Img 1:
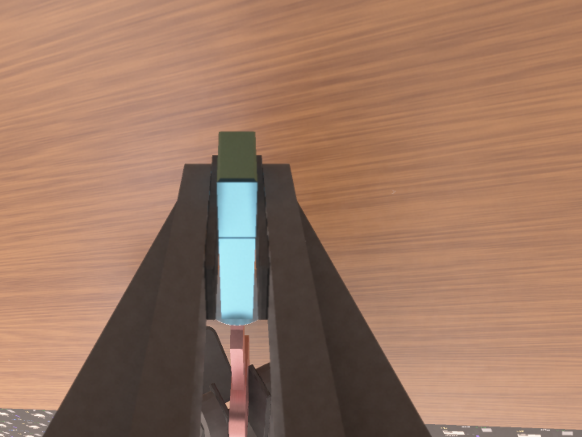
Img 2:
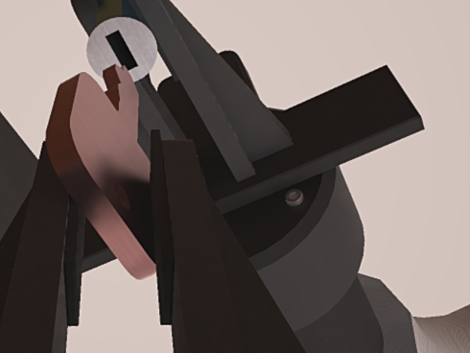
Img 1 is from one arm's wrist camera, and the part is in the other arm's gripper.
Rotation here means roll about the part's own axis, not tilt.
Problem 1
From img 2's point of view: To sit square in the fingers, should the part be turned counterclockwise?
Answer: No
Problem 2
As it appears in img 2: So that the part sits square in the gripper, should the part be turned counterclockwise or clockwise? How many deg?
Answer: Clockwise, 30.7 degrees
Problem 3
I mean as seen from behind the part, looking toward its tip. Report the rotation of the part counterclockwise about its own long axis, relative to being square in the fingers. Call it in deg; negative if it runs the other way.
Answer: 30.7
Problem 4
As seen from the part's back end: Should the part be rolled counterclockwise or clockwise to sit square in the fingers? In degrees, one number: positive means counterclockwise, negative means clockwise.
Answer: -30.7
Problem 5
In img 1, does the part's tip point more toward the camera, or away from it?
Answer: Toward
